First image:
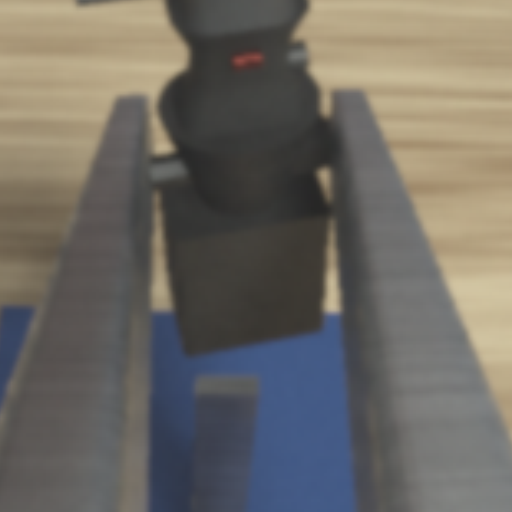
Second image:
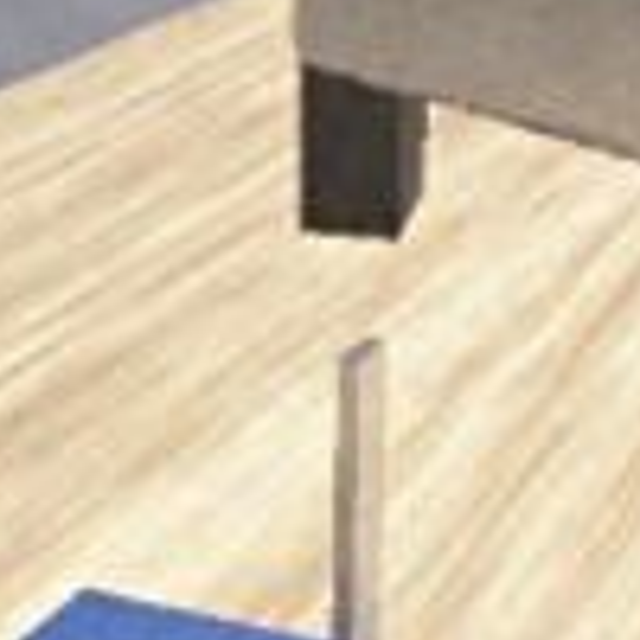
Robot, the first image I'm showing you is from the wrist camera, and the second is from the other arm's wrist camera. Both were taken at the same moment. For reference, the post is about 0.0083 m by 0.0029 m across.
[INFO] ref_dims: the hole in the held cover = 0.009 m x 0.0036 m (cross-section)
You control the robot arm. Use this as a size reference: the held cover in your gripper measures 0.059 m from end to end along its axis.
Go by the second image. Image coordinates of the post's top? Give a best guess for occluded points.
[362, 348]
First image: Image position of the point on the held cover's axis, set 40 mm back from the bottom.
[238, 65]
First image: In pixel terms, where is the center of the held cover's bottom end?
[244, 307]
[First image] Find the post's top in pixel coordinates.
[227, 384]
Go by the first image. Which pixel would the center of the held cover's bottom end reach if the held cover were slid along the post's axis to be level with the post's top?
[238, 378]
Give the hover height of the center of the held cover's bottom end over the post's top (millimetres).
15.8 mm
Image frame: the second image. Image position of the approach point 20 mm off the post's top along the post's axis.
[366, 180]
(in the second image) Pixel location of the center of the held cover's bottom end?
[362, 211]
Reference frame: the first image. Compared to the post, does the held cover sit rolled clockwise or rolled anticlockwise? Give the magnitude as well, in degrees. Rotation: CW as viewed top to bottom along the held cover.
anticlockwise, 11°
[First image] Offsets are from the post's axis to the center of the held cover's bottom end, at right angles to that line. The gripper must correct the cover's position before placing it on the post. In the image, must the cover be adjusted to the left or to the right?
To the left
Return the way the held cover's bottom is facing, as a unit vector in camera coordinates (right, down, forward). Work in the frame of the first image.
[0.01, 0.71, 0.71]
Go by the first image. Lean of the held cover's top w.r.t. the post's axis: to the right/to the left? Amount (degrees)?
left, 4°
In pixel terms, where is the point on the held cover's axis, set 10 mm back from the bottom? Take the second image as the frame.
[363, 127]
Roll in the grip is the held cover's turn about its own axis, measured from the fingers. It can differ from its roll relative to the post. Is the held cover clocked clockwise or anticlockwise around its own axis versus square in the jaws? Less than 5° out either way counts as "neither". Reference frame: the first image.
anticlockwise
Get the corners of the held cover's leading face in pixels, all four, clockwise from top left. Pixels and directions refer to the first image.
[166, 283], [301, 258], [325, 332], [184, 360]
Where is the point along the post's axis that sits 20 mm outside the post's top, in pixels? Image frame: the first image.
[234, 293]
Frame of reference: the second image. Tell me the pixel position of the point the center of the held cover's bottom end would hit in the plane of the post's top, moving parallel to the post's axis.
[359, 342]
